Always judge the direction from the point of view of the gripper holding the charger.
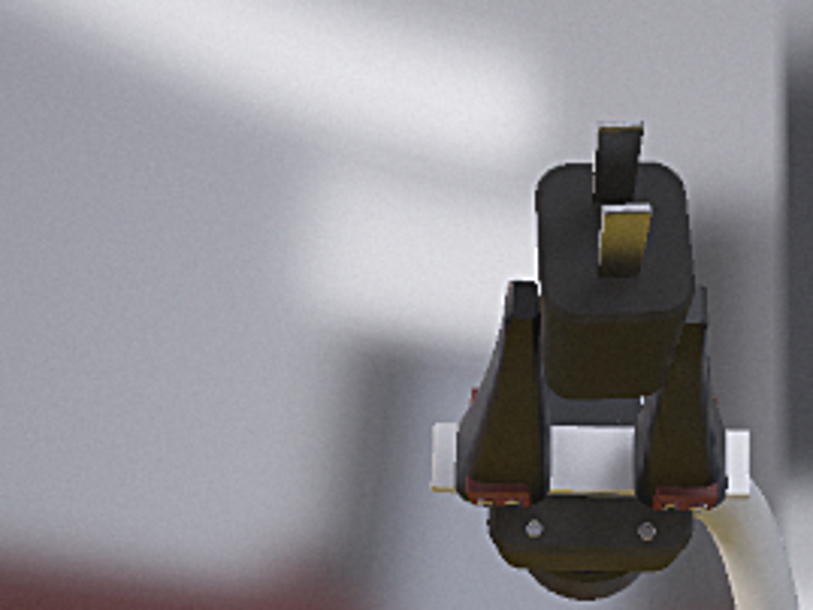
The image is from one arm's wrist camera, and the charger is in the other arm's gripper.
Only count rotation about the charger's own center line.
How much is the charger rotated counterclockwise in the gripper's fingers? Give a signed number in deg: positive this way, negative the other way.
-5
